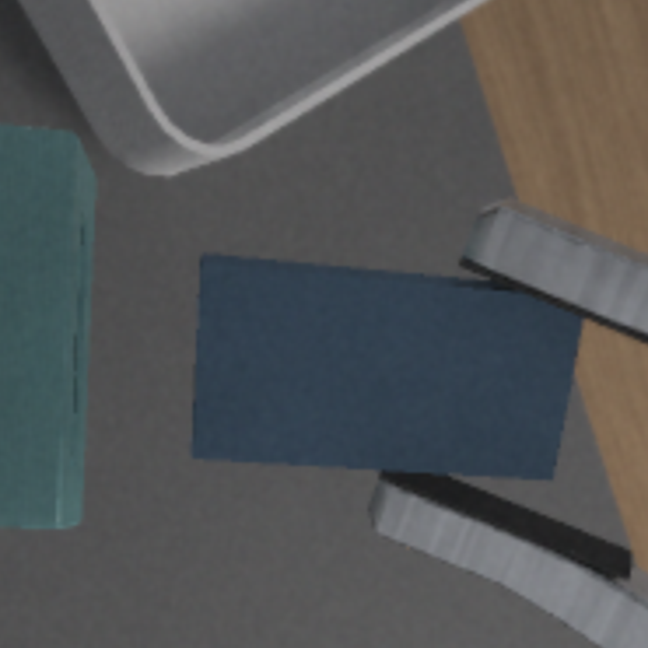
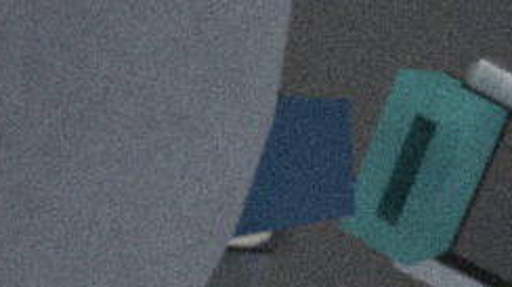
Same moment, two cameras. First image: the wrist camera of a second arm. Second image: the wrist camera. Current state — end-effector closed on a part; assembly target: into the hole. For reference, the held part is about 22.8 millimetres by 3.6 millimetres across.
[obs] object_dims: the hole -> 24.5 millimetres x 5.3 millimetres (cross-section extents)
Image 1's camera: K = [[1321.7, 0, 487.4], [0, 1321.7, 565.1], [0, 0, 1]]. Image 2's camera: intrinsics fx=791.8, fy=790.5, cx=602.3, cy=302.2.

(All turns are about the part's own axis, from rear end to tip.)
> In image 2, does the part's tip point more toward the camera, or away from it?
away
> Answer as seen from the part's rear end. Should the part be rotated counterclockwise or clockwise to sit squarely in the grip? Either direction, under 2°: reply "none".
none
